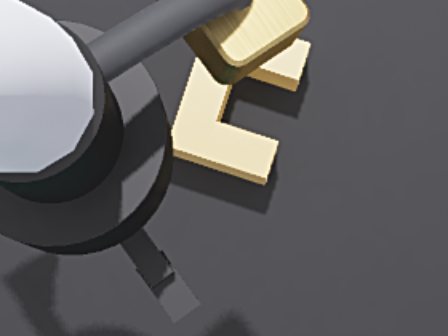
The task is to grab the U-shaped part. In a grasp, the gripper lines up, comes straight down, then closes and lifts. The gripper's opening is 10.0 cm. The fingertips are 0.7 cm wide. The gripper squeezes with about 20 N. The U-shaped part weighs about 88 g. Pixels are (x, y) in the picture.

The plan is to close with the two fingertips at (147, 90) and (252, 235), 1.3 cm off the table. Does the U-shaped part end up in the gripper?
No.
